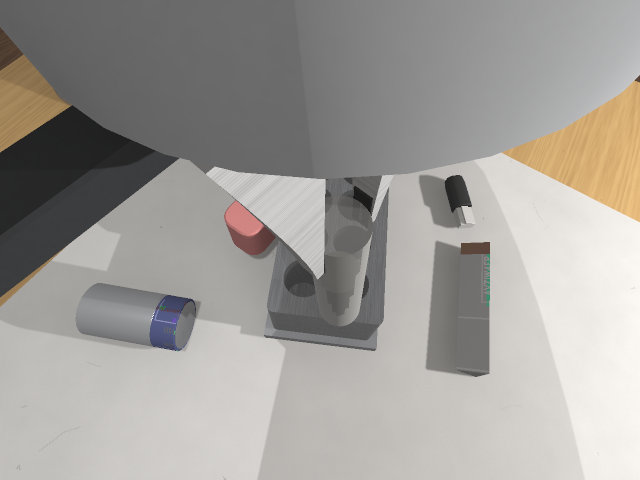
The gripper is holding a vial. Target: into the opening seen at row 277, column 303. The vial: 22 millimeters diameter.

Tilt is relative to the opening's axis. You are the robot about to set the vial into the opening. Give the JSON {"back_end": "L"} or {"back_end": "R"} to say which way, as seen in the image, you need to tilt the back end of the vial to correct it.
{"back_end": "R"}
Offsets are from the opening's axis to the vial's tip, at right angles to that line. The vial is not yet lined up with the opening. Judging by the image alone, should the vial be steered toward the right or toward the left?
Toward the left
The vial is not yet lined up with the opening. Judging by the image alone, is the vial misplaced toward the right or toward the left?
Toward the right
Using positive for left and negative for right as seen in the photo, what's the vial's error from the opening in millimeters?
-21.9 mm
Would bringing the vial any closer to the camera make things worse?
Yes
